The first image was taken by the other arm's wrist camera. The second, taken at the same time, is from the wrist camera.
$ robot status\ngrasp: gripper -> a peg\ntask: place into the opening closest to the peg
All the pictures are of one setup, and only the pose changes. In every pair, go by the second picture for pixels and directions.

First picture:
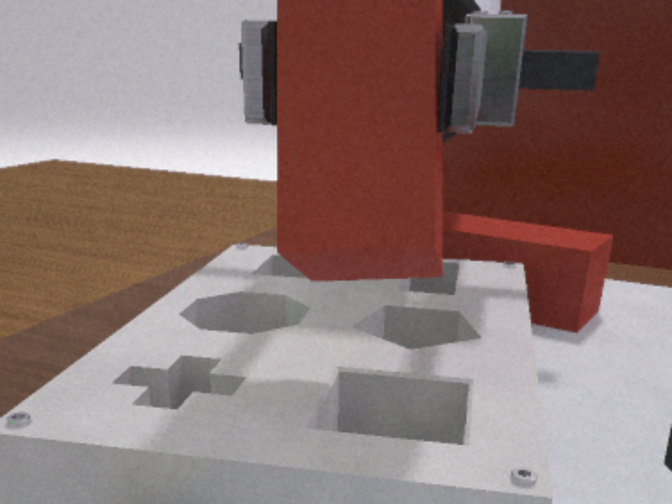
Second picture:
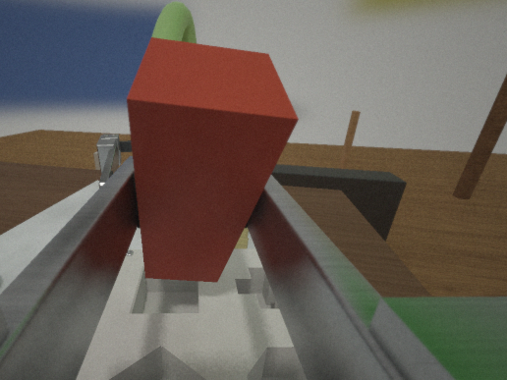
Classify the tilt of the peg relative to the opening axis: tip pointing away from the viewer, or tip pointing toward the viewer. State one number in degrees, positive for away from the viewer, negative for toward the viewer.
27.0
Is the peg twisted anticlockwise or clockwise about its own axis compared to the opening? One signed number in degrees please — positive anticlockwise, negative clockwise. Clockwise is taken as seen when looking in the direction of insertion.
0.0
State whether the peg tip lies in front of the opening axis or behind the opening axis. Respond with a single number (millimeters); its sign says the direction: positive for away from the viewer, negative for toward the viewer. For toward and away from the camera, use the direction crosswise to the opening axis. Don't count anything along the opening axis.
-6.5
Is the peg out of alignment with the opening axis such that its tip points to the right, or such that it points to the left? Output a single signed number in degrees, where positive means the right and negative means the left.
-3.7
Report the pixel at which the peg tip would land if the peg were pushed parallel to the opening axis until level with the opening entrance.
(184, 294)

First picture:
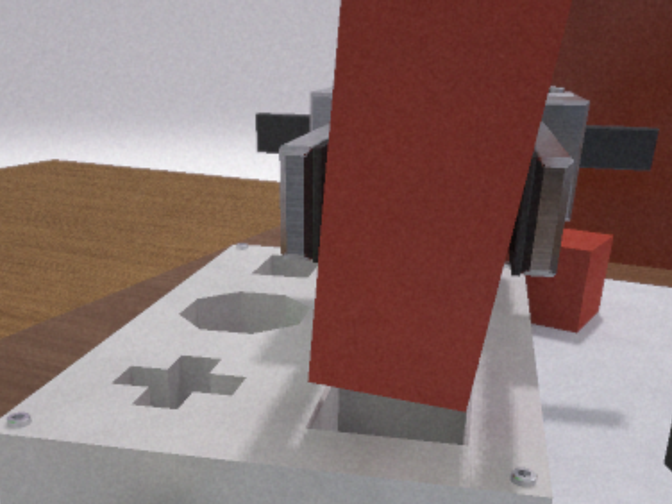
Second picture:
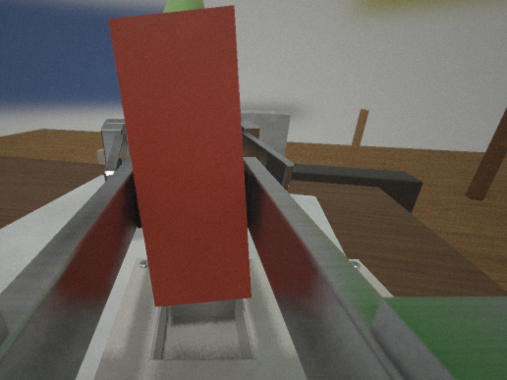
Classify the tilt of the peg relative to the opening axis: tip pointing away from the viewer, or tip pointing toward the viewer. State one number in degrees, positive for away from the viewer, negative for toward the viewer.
-9.1
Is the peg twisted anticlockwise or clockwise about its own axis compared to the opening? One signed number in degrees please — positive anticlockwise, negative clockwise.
0.7
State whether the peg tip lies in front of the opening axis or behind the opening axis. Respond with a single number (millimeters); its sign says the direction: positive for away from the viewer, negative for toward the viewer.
6.6
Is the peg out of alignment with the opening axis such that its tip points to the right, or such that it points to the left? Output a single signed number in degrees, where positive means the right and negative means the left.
6.8
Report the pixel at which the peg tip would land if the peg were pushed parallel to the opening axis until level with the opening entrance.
(201, 301)

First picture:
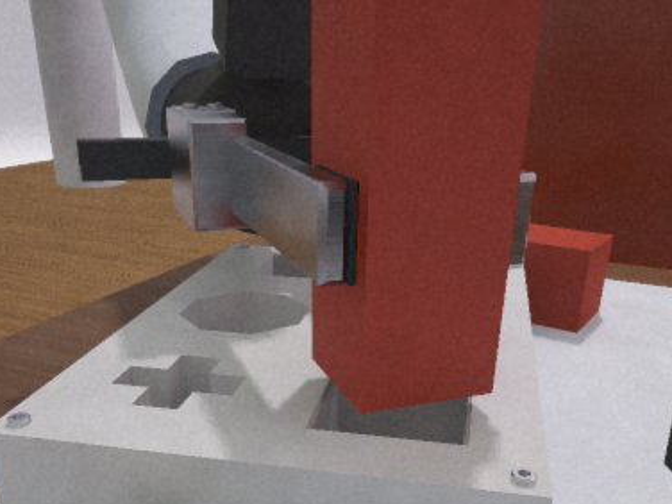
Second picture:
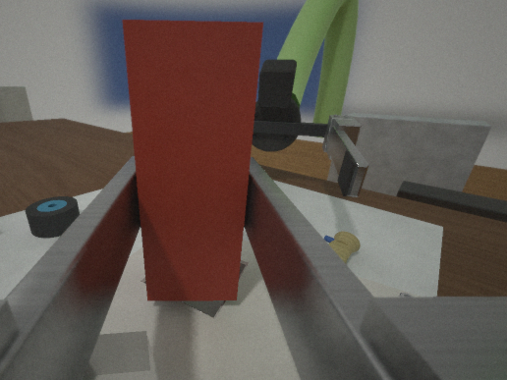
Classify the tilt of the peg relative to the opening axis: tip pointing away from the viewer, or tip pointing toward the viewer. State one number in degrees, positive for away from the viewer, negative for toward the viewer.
0.0
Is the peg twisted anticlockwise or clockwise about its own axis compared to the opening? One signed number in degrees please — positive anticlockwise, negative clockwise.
31.7
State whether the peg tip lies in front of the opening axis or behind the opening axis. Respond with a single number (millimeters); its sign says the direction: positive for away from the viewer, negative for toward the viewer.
-4.7
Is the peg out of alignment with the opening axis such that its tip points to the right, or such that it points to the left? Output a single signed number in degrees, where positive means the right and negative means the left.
0.0
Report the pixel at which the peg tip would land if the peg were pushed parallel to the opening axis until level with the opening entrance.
(192, 278)

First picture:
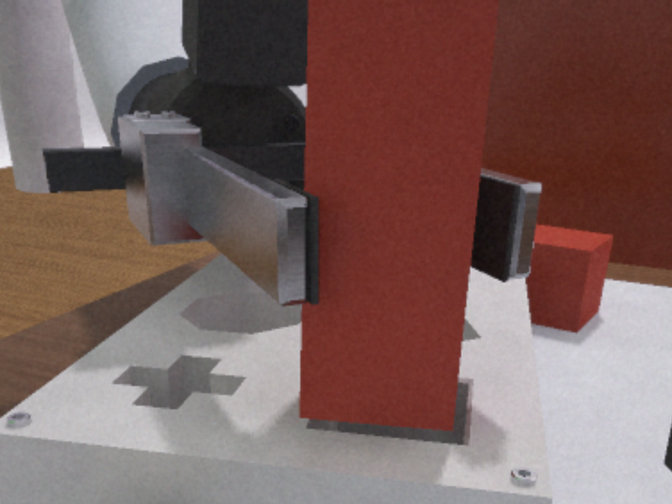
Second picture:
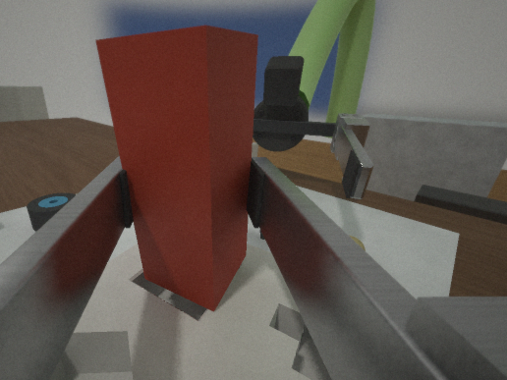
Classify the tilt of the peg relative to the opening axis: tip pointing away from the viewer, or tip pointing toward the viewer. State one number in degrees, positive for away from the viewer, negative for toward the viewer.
4.9
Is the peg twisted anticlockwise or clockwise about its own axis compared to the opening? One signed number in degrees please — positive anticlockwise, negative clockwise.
3.2
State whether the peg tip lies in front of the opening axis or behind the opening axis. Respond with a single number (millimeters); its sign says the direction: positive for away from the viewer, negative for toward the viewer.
1.2
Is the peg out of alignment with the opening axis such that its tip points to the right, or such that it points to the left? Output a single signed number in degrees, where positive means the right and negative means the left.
3.5
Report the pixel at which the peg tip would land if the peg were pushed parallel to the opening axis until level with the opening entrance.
(197, 270)

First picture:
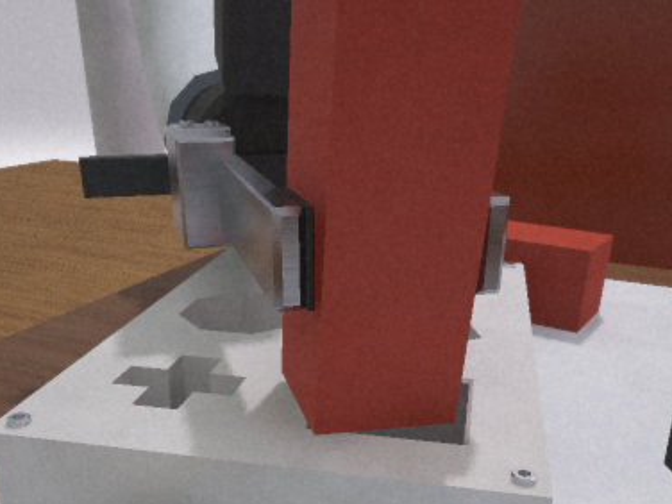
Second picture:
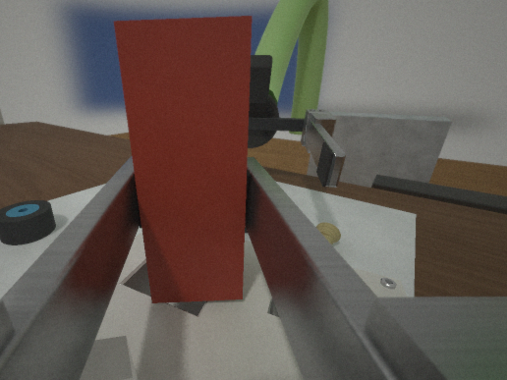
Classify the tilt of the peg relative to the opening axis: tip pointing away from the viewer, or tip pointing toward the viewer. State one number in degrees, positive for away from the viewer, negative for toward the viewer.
-1.5
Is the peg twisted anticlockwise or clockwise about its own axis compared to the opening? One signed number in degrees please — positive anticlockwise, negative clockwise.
27.2
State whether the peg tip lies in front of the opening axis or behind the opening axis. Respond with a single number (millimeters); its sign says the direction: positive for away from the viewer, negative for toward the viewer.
-2.7
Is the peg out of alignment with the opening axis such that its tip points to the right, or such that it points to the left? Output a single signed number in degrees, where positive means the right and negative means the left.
2.2
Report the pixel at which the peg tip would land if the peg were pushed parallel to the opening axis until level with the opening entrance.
(196, 273)
